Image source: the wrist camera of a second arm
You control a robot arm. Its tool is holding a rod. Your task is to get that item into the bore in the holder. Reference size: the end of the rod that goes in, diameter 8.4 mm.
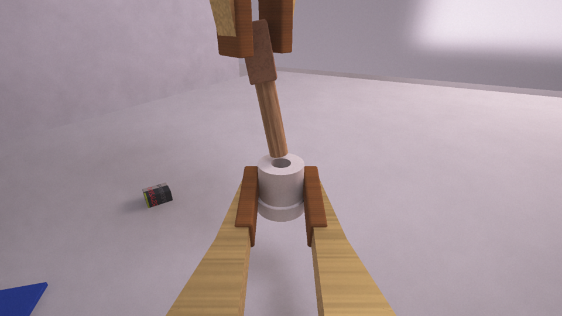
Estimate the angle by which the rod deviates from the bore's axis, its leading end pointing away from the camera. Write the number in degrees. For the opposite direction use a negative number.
-7

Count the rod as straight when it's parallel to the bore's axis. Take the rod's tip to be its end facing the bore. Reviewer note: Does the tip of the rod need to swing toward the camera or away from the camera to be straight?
The tip needs to swing 7° away from the camera.

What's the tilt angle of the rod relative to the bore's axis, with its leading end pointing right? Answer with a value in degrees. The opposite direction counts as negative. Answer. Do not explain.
11

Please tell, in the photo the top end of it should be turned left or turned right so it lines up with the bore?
right

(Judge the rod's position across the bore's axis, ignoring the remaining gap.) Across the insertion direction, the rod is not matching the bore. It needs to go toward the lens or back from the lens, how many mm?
Toward the lens, 2.9 mm.

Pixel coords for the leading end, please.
[279, 154]

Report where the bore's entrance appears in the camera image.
[281, 162]

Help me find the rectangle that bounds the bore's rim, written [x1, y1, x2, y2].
[270, 158, 291, 167]

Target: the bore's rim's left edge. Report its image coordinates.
[270, 162]

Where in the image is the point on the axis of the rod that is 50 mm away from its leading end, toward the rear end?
[255, 35]

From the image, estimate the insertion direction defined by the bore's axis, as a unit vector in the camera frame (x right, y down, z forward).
[0.00, 0.89, 0.46]

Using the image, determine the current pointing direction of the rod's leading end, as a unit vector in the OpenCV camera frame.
[0.18, 0.92, 0.35]

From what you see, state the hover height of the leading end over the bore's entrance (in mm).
2.7 mm

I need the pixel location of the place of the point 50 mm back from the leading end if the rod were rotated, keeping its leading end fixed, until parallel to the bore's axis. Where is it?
[278, 33]

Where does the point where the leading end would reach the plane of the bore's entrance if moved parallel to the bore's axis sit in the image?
[279, 159]
